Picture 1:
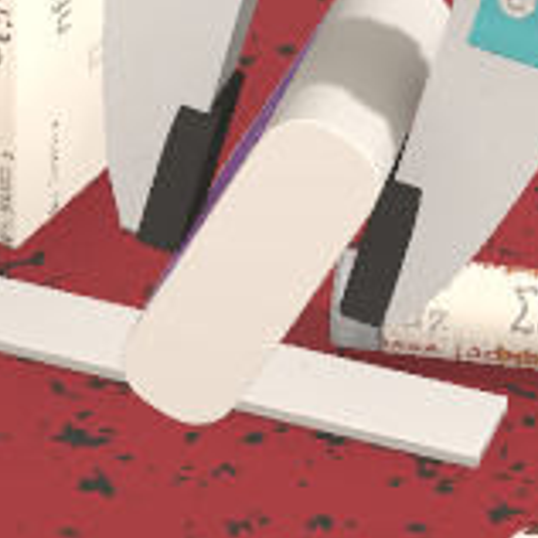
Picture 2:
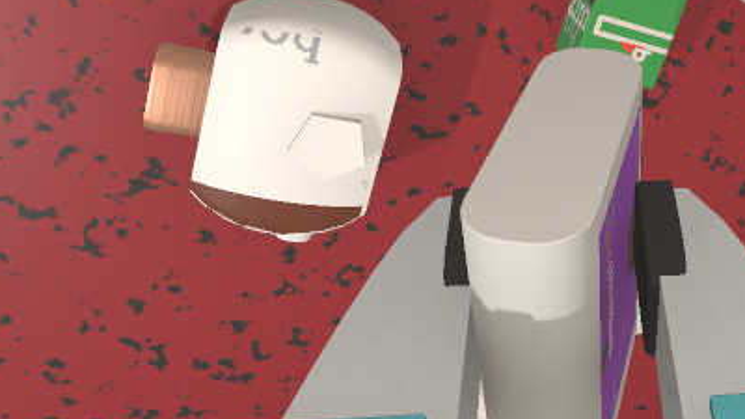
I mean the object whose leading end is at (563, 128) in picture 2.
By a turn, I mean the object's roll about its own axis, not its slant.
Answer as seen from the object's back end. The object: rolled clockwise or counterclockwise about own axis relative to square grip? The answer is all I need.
counterclockwise

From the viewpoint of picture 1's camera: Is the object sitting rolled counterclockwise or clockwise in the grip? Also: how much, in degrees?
14.8° clockwise

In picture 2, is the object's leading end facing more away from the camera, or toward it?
toward
